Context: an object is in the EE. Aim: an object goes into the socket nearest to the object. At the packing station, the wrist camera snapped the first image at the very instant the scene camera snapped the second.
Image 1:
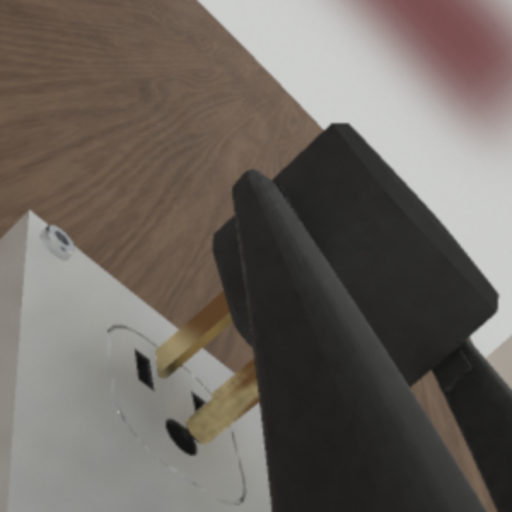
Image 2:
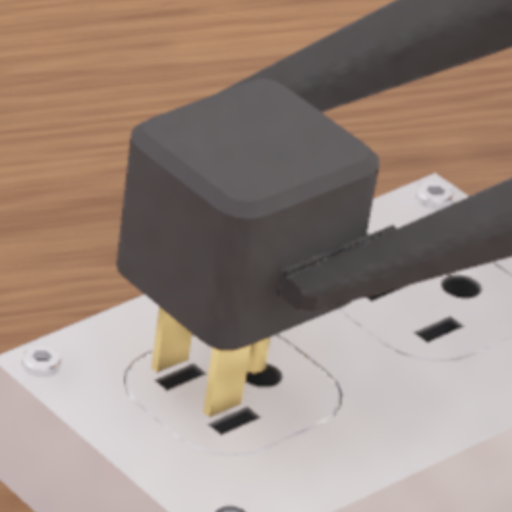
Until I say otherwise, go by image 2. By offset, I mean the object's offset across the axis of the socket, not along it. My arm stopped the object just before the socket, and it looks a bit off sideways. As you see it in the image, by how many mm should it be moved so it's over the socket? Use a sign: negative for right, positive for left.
-1.9 mm
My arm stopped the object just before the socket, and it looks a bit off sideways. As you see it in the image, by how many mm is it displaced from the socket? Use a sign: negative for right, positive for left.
+1.9 mm
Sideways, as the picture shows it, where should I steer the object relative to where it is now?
Further right
